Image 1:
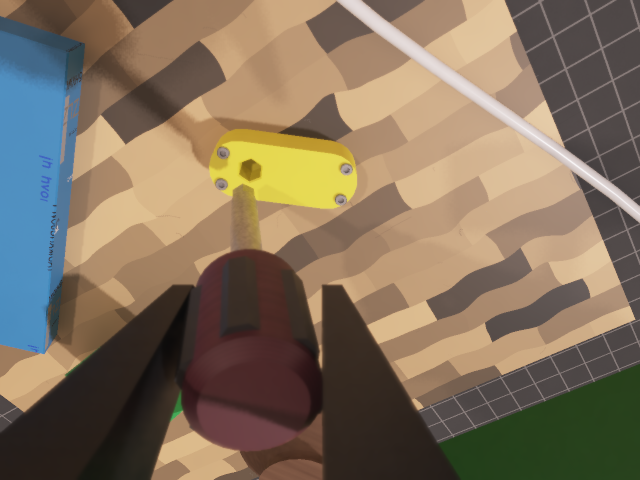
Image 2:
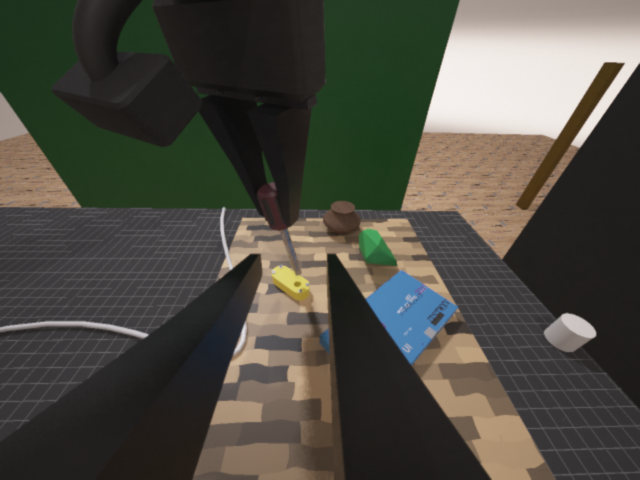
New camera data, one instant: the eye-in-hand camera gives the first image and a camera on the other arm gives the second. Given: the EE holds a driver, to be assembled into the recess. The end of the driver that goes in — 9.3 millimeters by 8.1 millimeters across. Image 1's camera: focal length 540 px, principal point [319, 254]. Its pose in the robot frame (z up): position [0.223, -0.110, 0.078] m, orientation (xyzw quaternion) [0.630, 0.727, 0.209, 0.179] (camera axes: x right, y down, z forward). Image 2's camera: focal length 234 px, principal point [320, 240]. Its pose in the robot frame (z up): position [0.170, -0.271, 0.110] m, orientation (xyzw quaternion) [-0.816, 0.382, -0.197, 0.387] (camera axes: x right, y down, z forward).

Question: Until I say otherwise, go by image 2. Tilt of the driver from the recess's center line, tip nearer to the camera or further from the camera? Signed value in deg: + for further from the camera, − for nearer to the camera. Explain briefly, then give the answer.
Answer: Tip at [298, 273]
50 mm back along its center line: [288, 244]
If it were straight, that would be at [296, 242]
The difference has a component of 0.5 px nearer to the camera
At about 0.56 px/mm, that's 0.5 / 0.56 = 0.9 mm
Its back end leans asin(0.9 / 50) = 1° that way, so its tip points further from the camera
Answer: 1
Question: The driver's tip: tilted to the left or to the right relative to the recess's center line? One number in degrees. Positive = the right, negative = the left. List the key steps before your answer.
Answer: Tip at [298, 273]
50 mm back along its center line: [288, 244]
If it were straight, that would be at [296, 242]
The difference has a component of 8.4 px to the left
At about 0.89 px/mm, that's 8.4 / 0.89 = 9.4 mm
Its back end leans asin(9.4 / 50) = 11° that way, so its tip points to the right
Answer: 11
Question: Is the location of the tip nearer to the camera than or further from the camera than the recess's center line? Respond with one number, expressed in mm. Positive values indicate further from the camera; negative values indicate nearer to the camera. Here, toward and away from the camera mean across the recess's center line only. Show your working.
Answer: Image 2: tip at [298, 273], recess at [297, 284]
Image 1: tip at [243, 194], recess at [249, 170]
Let g be the gap along the axis, d the offset away from image 2's camera, and s the offset to the right in image 2
s ≈ 1.6 mm
In image 2 it looks 13.0 mm out along the axis: 0.65 g + 0.76 d = 13.0
In image 1 it looks 0.0 mm across the axis (right is positive): 0.82 d - 0.58 s = 0.0
Solving: g = 18.7 mm, d = 1.1 mm
Answer: 1.1
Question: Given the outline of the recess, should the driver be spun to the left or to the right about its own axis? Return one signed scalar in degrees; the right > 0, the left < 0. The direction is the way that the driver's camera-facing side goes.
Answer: -8
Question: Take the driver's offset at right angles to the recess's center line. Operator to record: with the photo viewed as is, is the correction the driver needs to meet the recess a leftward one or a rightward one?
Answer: Leftward
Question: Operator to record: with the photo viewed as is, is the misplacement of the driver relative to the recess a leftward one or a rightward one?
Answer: Rightward
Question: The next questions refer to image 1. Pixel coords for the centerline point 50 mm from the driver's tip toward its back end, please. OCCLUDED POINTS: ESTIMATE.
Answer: [246, 247]
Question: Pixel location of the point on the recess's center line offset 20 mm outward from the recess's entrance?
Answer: [244, 191]
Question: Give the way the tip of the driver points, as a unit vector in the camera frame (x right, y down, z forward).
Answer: [-0.14, -0.41, 0.90]
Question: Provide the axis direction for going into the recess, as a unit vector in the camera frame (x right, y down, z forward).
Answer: [0.00, -0.53, 0.85]
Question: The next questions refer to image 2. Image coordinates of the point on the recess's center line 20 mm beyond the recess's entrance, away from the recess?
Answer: [296, 273]
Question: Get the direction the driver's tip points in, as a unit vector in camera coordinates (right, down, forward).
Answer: [0.16, 0.75, 0.64]
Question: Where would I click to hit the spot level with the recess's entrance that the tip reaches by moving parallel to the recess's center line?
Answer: [298, 283]
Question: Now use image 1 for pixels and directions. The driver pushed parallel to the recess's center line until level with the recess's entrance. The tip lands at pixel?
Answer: [248, 174]
